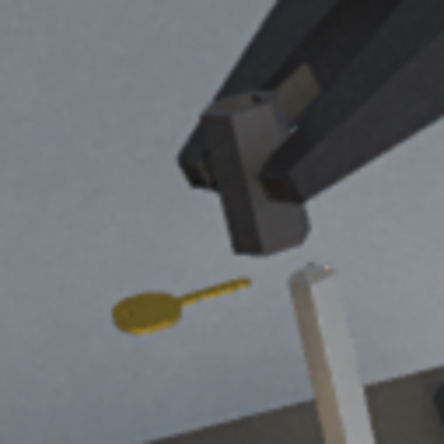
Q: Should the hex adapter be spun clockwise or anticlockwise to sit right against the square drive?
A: anticlockwise
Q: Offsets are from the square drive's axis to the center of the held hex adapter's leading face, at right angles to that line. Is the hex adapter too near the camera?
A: No
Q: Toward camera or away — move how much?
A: 3 mm toward the camera.
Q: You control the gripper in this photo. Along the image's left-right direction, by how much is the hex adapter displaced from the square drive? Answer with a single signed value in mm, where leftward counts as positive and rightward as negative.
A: +5 mm
